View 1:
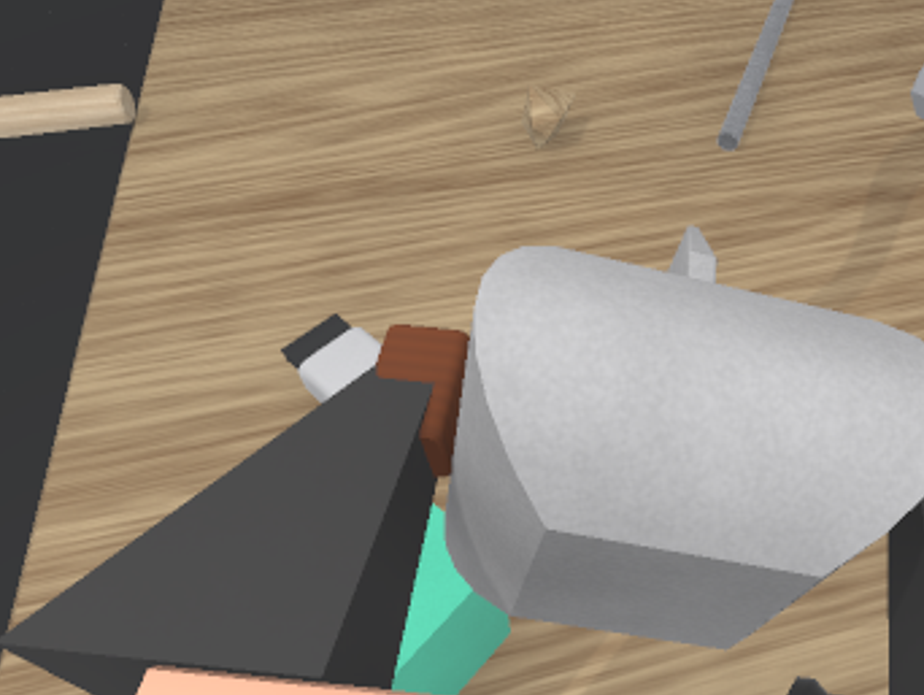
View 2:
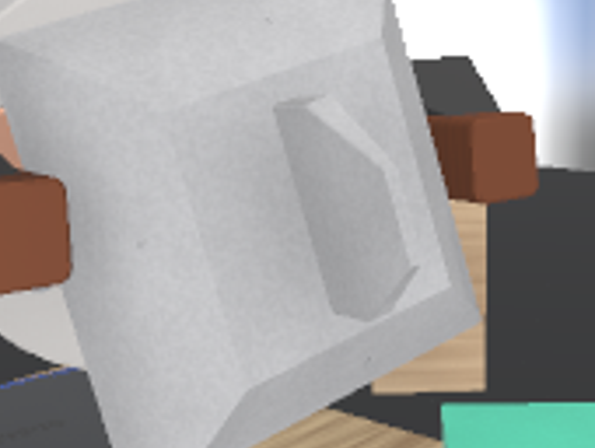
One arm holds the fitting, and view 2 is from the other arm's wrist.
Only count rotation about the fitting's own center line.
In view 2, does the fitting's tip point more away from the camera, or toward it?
Toward

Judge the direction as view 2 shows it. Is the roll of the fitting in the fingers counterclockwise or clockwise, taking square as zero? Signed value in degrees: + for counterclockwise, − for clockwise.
12

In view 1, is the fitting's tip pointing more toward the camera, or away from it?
Away
